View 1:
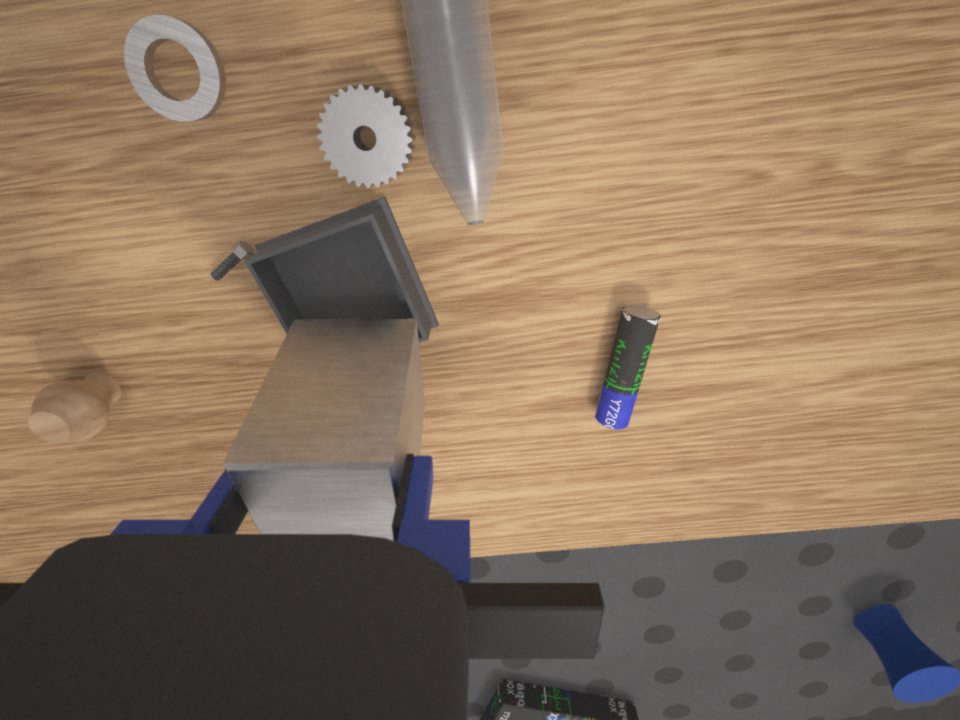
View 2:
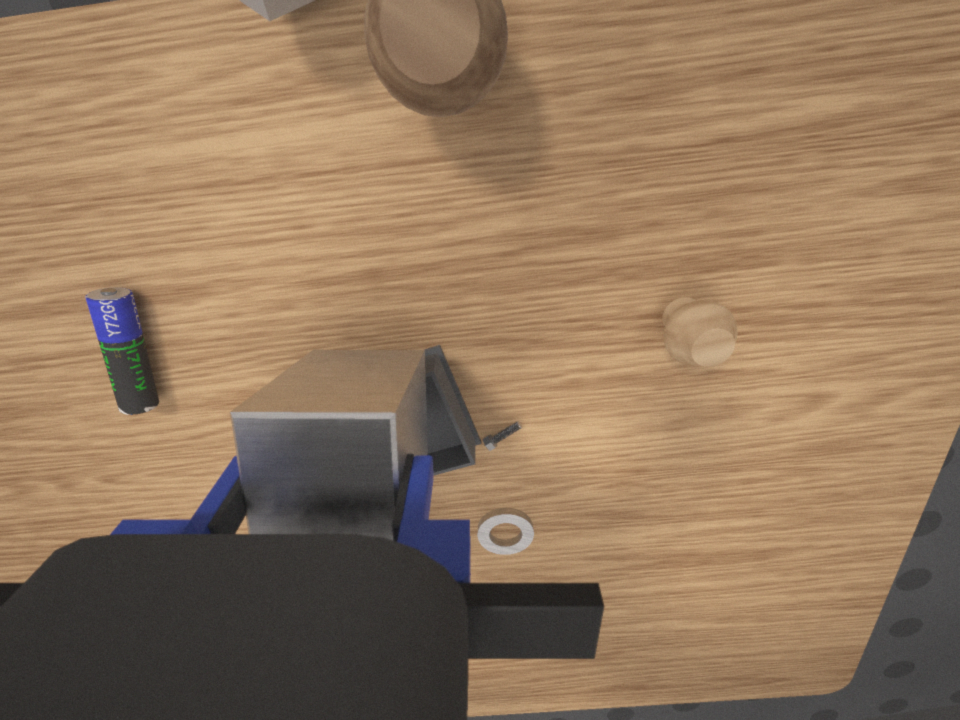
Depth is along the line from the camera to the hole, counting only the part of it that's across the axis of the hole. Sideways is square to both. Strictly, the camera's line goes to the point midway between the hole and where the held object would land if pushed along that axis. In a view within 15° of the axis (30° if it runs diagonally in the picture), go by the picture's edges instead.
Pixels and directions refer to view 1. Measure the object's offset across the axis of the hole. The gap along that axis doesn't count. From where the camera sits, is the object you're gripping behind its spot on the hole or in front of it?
Behind

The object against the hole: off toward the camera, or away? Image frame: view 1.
away

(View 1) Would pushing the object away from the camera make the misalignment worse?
Yes

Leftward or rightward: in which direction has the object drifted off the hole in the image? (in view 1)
Rightward

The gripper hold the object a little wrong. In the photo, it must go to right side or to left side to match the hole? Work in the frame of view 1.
Left side

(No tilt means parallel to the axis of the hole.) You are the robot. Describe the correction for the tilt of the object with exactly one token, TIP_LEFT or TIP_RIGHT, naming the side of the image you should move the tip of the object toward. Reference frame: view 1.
TIP_RIGHT

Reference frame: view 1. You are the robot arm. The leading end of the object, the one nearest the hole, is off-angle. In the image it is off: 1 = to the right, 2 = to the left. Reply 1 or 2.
2

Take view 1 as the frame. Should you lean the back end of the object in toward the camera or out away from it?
toward

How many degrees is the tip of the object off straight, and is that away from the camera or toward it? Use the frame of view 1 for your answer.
10°, toward the camera

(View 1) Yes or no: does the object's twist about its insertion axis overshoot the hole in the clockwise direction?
Yes

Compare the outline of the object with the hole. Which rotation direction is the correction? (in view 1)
Counterclockwise

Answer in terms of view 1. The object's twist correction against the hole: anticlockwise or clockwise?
The twist correction is anticlockwise.
